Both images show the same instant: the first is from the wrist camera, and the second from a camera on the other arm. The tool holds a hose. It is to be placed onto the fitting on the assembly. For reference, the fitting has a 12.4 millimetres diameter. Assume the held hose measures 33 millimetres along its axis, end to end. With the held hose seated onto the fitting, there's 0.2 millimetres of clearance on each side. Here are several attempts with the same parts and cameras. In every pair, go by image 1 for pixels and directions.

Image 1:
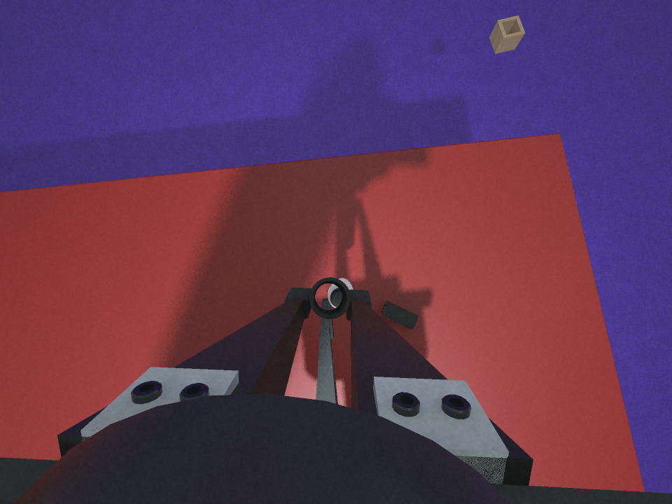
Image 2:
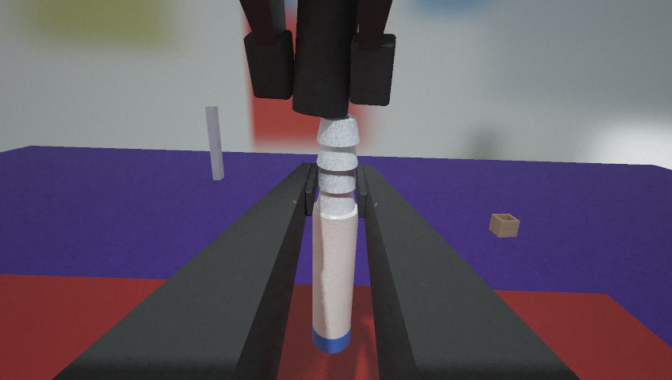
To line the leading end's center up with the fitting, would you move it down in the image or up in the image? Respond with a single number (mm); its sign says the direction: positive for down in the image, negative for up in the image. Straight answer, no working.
0.6
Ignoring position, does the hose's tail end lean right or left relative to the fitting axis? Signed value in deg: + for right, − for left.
3.9

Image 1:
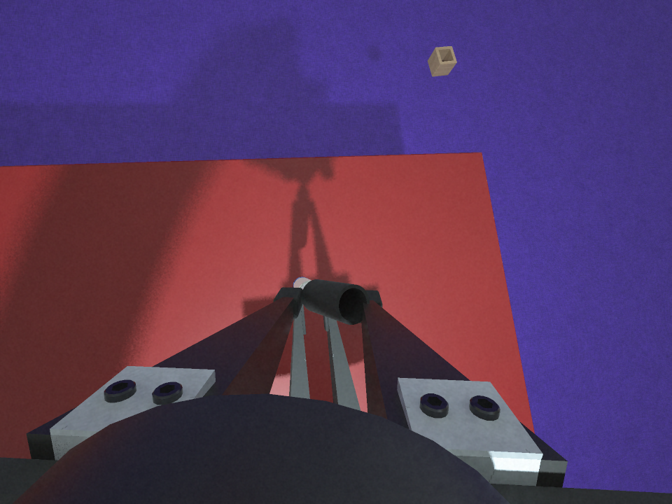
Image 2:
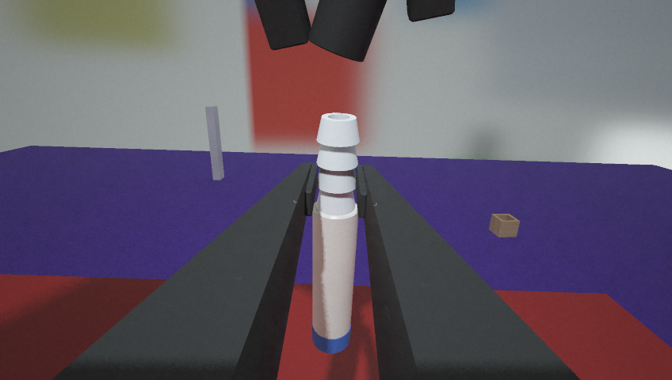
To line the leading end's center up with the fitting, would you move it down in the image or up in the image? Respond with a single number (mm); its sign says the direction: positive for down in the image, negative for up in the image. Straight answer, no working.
2.5
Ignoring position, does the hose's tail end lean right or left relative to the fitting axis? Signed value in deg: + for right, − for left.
18.7

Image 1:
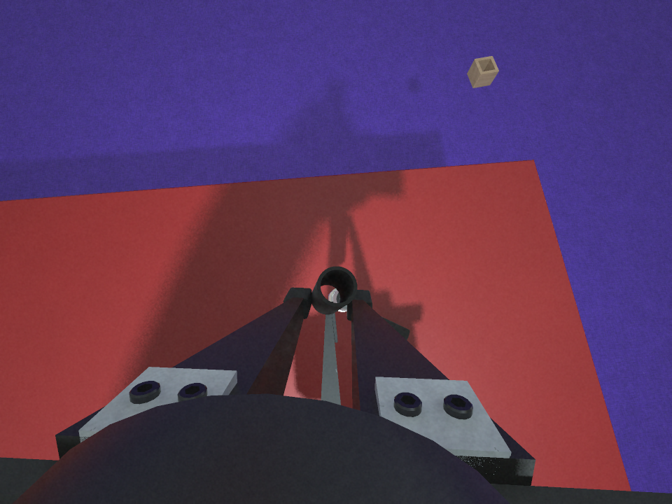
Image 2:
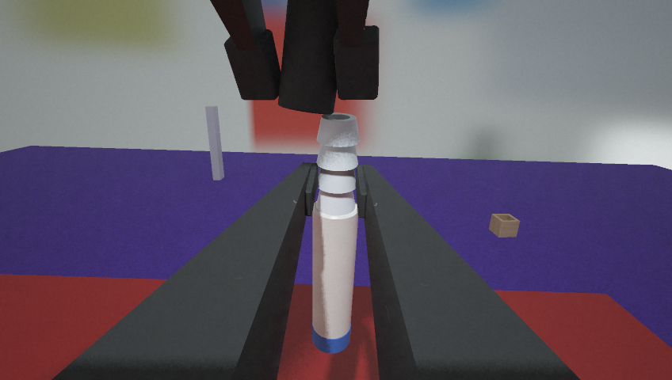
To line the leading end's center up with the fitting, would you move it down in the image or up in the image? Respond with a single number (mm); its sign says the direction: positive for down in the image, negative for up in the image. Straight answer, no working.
0.3
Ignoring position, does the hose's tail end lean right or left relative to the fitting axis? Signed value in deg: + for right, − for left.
6.2

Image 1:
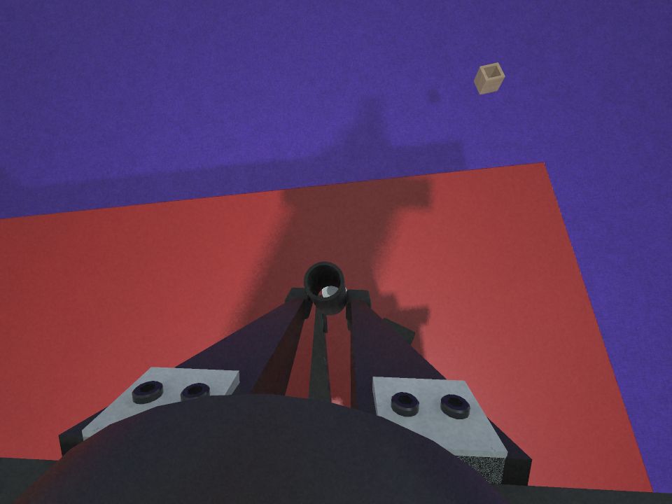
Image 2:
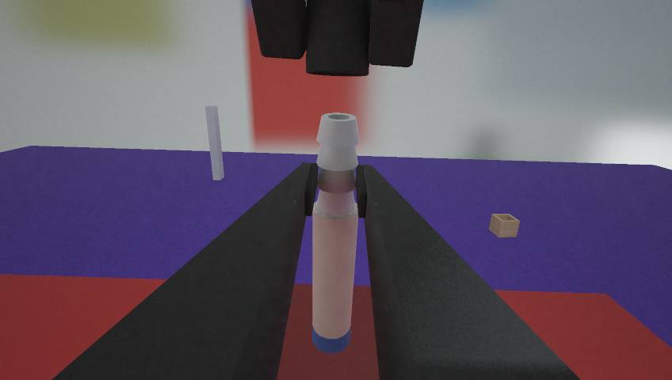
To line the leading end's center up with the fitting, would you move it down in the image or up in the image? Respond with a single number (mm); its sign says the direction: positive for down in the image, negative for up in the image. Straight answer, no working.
-4.9
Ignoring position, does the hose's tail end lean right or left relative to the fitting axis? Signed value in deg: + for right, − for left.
-1.1

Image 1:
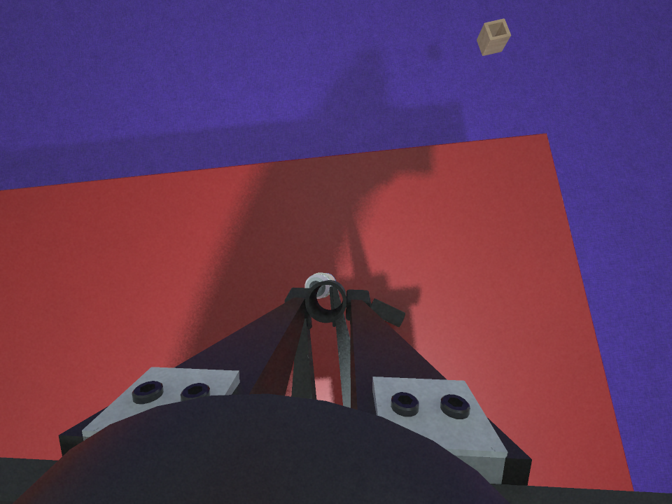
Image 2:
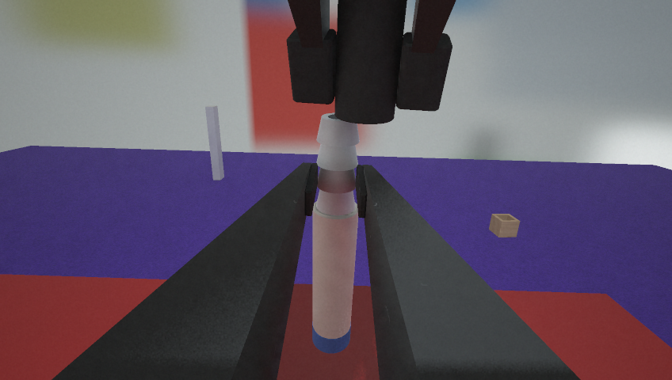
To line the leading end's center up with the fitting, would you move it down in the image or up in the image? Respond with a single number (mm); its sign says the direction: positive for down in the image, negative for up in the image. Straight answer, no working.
-4.3
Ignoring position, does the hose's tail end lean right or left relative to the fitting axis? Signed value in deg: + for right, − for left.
0.0

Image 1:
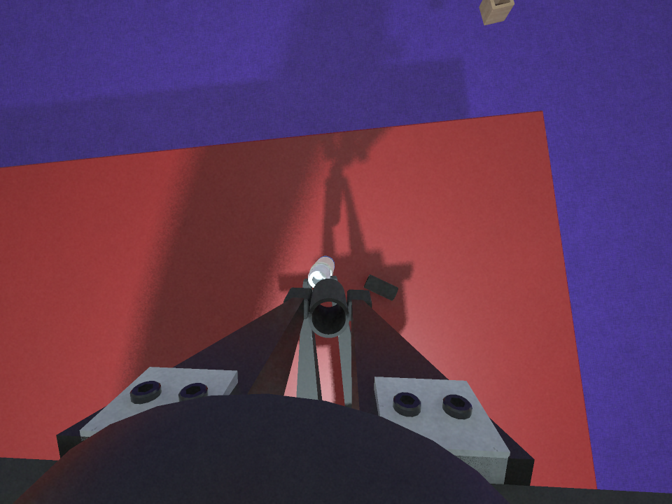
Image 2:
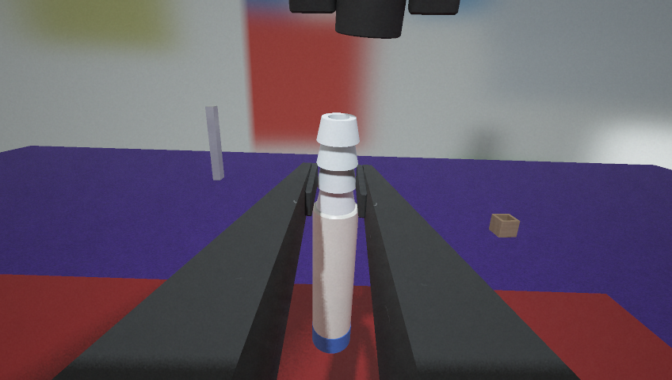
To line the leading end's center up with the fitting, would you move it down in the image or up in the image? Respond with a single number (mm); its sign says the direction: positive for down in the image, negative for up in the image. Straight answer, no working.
-3.9
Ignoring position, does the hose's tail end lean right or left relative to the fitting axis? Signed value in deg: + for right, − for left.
2.5
